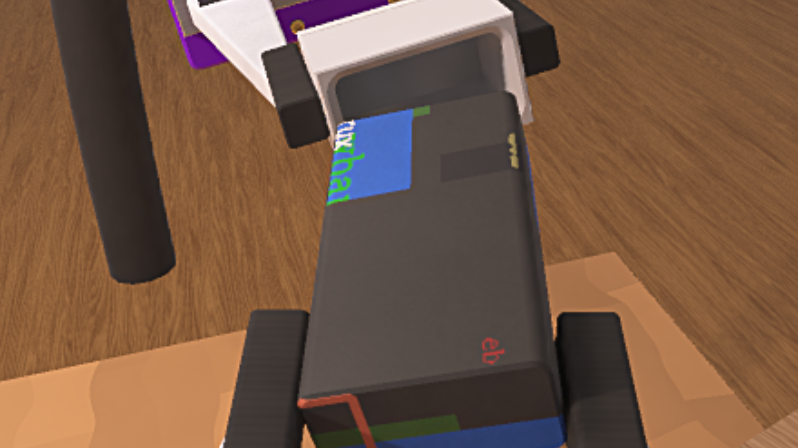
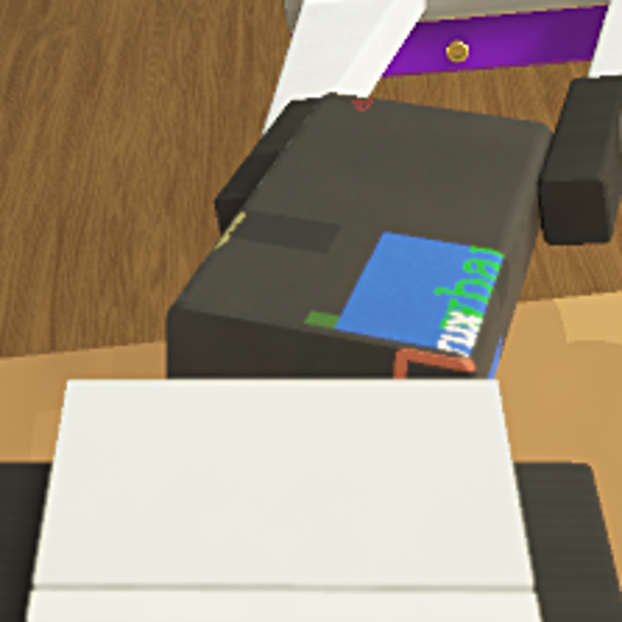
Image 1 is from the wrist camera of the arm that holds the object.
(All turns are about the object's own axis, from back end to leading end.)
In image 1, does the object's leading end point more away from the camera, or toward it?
Away
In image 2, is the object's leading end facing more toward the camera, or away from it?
Toward
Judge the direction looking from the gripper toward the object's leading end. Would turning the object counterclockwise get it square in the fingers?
No
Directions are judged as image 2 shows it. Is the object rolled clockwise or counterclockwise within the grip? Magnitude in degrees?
13.1 degrees clockwise
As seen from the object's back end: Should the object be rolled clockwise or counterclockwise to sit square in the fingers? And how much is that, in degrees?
13.1 degrees clockwise
